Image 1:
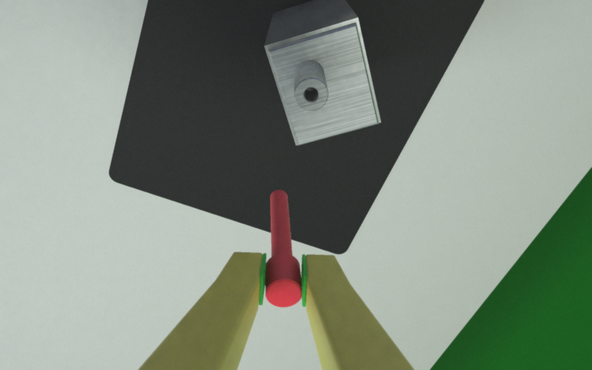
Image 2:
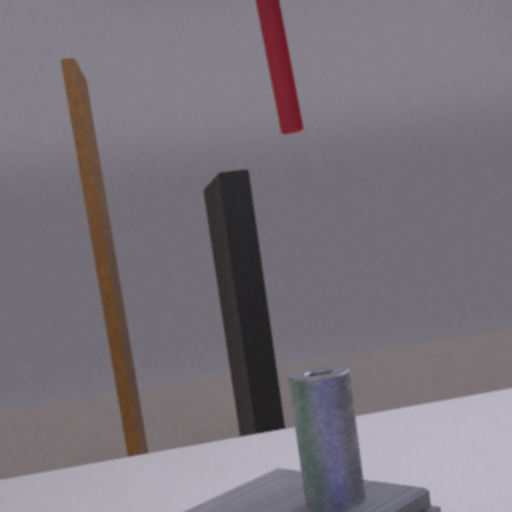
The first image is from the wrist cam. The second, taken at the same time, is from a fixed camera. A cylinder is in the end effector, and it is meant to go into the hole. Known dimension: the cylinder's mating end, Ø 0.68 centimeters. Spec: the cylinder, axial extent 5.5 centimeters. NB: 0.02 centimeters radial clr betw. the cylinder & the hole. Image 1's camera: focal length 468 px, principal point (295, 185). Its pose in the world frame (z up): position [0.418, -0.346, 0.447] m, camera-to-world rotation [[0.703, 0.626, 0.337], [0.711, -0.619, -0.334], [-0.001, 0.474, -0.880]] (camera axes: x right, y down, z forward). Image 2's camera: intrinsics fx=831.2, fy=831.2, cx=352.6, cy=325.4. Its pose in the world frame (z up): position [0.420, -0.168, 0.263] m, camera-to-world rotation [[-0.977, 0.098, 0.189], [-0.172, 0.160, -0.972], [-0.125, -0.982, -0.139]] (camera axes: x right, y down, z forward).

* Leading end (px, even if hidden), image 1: (278, 196)
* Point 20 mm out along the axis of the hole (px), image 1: (312, 108)

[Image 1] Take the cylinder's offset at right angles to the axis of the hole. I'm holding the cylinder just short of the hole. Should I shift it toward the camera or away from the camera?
I should shift it toward the camera.

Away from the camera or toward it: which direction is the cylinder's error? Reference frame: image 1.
Away from the camera.
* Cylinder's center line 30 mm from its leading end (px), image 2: (272, 28)
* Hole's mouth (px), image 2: (318, 372)
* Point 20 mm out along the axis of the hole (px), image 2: (309, 302)
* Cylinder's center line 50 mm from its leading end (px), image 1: (283, 282)
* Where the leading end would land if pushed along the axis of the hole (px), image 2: (322, 356)
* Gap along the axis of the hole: 68.1 mm
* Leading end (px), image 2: (292, 132)
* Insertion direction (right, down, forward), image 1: [0.00, -0.47, 0.88]
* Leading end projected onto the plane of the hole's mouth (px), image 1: (283, 131)

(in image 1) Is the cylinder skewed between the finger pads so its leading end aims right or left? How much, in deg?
Left, 3.4°

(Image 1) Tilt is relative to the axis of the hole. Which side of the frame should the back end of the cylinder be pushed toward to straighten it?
Left

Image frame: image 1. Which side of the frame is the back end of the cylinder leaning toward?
Right
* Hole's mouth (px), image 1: (311, 94)

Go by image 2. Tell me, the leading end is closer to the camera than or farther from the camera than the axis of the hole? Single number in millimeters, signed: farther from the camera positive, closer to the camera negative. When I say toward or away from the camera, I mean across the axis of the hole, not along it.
+24.4
